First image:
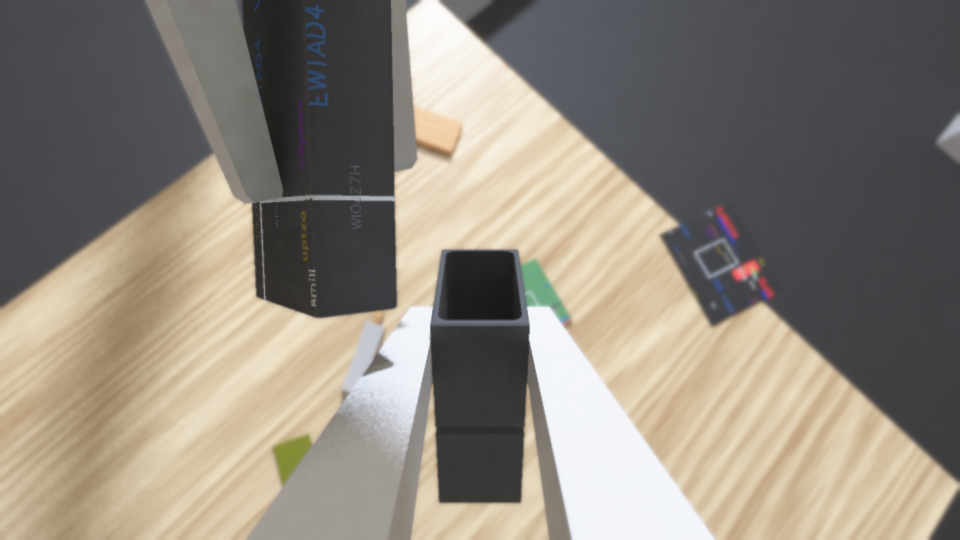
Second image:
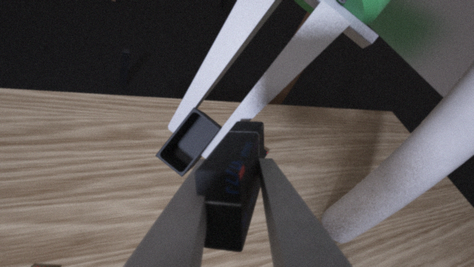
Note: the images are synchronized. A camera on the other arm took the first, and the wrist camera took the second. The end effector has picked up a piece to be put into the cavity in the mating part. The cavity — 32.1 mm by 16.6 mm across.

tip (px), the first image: x=322, y=302
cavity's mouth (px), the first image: x=480, y=281
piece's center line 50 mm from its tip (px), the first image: x=312, y=19
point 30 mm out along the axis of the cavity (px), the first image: x=480, y=145
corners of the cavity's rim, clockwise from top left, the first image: x=446, y=250, x=513, y=250, x=522, y=320, x=437, y=320
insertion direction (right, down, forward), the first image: [0.00, 0.89, 0.45]
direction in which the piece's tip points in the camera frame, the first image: [0.01, 1.00, 0.10]
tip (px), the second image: x=250, y=148
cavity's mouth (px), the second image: x=187, y=142
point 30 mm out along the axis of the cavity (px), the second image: x=176, y=145
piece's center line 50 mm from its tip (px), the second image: x=226, y=197
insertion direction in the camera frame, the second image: [0.00, -0.02, 1.00]
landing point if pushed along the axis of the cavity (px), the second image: x=249, y=147
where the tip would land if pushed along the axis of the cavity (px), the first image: x=326, y=329
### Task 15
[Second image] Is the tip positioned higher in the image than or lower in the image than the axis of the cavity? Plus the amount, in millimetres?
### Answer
lower, 3 mm
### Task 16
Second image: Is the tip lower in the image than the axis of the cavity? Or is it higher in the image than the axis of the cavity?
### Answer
lower
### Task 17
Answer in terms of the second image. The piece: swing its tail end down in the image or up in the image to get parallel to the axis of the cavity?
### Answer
up
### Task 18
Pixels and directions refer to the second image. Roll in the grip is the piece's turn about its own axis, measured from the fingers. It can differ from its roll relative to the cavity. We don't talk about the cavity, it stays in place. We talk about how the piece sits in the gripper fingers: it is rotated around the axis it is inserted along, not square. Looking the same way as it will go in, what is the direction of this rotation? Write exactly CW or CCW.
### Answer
CCW
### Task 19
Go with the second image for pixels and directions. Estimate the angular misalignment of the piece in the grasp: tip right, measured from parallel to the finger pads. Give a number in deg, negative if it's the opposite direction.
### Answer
+13.0
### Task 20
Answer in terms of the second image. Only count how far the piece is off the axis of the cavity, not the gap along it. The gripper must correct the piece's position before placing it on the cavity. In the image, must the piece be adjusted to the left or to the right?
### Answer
To the left
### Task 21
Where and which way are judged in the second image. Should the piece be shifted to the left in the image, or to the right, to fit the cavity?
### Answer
It should be shifted to the left.
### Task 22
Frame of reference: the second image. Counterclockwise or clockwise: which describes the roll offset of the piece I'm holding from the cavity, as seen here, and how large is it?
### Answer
Counterclockwise, 39.3°.
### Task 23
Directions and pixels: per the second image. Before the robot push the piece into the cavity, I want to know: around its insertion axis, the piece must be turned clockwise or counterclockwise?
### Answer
Clockwise
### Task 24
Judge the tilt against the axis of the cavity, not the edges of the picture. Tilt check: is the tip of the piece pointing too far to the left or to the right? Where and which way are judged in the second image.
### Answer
right
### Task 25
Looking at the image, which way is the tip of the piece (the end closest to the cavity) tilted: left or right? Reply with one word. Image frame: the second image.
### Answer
right
